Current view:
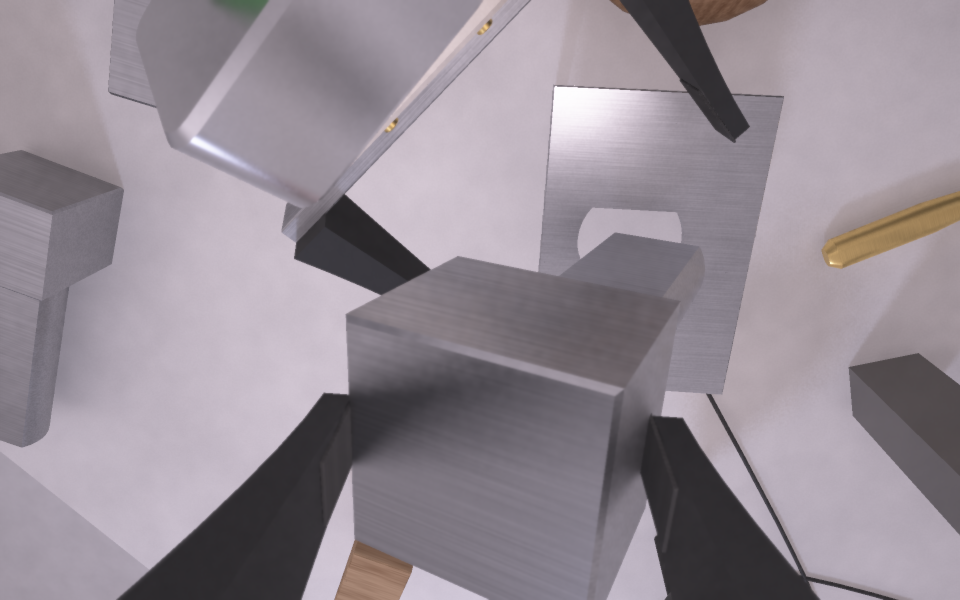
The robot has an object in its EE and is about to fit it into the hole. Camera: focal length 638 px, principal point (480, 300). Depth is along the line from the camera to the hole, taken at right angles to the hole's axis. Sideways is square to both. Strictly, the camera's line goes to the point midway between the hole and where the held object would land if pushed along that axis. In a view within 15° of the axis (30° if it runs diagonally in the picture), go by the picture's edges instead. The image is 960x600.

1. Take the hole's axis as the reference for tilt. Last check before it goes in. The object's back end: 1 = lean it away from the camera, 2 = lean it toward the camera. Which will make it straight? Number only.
1
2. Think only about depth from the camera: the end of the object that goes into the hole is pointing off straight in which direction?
Away from the camera
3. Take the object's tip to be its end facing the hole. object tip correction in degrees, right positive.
-19
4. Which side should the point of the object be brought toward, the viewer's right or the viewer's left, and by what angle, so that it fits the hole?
The viewer's left, 19°
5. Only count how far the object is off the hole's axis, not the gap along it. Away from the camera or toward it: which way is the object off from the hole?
away
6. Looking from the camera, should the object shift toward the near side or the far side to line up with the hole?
Near side
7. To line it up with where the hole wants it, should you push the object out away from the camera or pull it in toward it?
Pull in
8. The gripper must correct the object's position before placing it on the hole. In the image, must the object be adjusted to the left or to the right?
To the left
